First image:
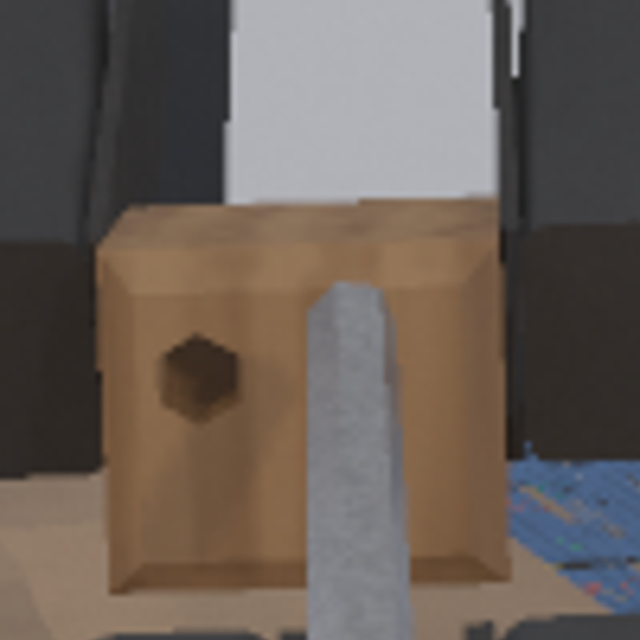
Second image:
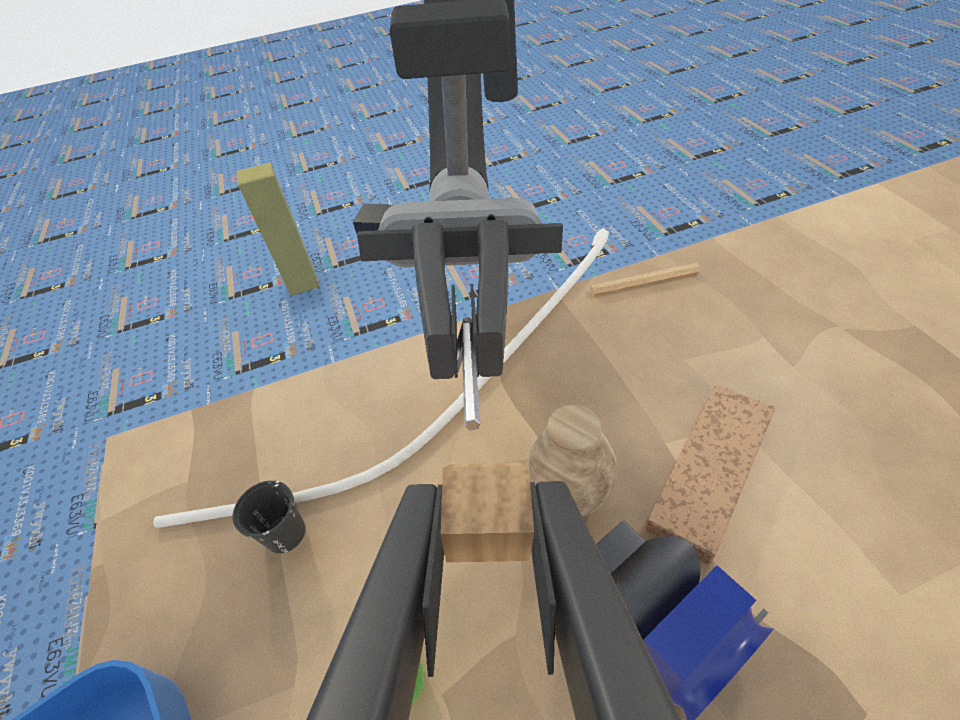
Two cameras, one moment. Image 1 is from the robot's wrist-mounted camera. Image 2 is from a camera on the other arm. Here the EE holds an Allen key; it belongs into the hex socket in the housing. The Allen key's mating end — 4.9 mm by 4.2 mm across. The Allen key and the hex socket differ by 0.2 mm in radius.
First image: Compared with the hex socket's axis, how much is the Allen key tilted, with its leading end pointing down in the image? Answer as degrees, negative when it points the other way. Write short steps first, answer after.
Leading end at (352, 316)
20 mm back along its center line: (357, 509)
If it were straight, that would be at (337, 385)
The difference has a component of 128.3 px down in the image
At about 20.38 px/mm, that's 128.3 / 20.38 = 6.3 mm
Its rear end leans asin(6.3 / 20) = 18° that way, so its leading end points up in the image
Answer: -18
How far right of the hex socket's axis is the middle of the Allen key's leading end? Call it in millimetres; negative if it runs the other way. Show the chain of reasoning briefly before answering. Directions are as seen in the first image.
Leading end at (352, 316), hex socket at (198, 379)
Gap along the axis ≈ 12.4 mm
Pushed straight in, it lands at (359, 280)
Its miss has a component of 161.1 px right
Scale that way ≈ 17.26 px/mm
Offset = 161.1 / 17.26 = 9.3 mm
Answer: 9.3
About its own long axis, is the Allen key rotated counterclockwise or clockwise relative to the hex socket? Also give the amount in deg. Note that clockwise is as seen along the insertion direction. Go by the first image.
Counterclockwise, 18 degrees
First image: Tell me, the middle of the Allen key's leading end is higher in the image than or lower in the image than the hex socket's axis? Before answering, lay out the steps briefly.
Leading end at (352, 316), hex socket at (198, 379)
Gap along the axis ≈ 12.4 mm
Pushed straight in, it lands at (359, 280)
Its miss has a component of 100.1 px up in the image
Scale that way ≈ 17.17 px/mm
Offset = 100.1 / 17.17 = 5.8 mm
Answer: Higher
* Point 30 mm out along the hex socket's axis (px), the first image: (150, 492)
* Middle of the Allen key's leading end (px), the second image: (472, 425)
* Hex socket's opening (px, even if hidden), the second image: (506, 471)
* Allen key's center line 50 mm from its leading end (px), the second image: (468, 341)
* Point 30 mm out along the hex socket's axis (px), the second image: (502, 387)
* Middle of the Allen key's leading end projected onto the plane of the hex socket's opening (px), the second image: (472, 462)
